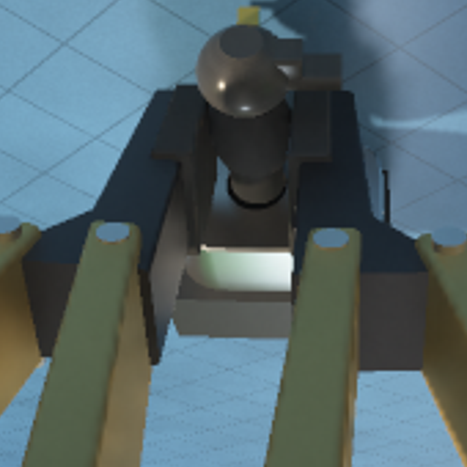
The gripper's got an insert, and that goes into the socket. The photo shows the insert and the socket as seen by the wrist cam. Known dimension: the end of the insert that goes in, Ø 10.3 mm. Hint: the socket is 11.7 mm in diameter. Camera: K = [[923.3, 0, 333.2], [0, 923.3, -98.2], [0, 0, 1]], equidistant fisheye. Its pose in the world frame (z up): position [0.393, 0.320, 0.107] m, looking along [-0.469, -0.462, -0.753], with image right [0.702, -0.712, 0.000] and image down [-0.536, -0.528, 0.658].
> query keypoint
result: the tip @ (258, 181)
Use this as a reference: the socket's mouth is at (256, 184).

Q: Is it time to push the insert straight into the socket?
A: Yes. It's lined up and straight, so guide it straight in.

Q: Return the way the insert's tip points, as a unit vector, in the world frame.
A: [-0.71, -0.70, 0.00]

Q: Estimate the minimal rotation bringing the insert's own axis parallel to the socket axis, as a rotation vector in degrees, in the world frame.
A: [0, 0, 0]
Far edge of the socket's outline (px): (253, 159)
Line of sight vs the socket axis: 31.6 degrees
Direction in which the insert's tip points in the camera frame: [0.00, 0.75, 0.66]
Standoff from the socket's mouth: 1.3 mm
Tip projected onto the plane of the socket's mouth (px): (258, 185)
